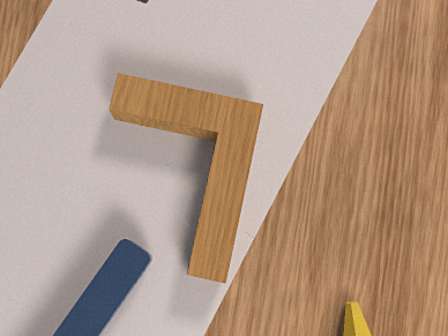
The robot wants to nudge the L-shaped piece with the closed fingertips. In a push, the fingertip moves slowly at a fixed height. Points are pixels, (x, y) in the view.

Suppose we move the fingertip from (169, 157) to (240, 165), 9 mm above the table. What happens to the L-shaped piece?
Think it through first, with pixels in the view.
In the view, it goes mostly right.
The center of mass is at (202, 158).
The push's line passes through the center of mass.
Pushing right, through the center of mass, slides it with almost no turn.
Answer: It slides along with almost no turn.
